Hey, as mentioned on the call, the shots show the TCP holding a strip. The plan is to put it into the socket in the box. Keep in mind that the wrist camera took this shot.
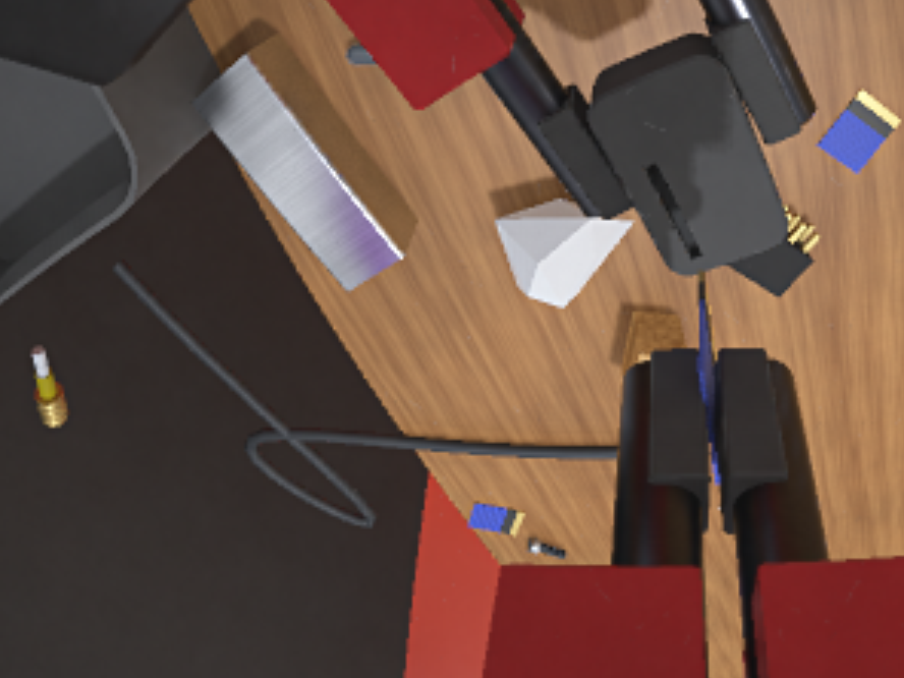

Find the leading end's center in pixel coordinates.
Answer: (708, 324)

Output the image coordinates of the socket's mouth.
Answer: (674, 213)

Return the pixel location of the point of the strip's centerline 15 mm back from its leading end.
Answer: (709, 374)

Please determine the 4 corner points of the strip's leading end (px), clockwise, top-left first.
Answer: (697, 270), (704, 269), (718, 373), (712, 374)

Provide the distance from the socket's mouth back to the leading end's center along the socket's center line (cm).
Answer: 2.6

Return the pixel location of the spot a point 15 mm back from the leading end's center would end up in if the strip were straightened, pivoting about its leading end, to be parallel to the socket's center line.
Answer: (715, 383)

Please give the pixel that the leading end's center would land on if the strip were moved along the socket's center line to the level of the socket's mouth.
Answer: (699, 246)

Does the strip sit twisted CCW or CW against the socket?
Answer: It sits twisted 15° CW.

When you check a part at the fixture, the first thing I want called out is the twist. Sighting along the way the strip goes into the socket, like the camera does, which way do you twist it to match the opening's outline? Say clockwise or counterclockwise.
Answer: counterclockwise

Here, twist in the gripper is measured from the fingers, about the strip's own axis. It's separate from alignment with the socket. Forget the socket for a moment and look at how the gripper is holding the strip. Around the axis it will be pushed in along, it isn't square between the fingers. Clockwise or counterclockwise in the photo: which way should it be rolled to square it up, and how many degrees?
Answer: clockwise, 8 degrees

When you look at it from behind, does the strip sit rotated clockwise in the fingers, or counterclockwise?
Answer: counterclockwise

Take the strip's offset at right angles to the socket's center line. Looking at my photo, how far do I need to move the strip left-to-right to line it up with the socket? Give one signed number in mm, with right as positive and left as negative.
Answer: -4 mm

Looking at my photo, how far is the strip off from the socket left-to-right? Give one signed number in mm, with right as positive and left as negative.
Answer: +4 mm

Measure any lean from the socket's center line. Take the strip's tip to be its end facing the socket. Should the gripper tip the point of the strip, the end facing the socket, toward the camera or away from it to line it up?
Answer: Toward the camera

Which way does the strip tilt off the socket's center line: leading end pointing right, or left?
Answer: Right

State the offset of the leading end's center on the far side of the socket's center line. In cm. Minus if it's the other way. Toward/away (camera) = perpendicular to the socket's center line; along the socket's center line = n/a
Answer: 0.9
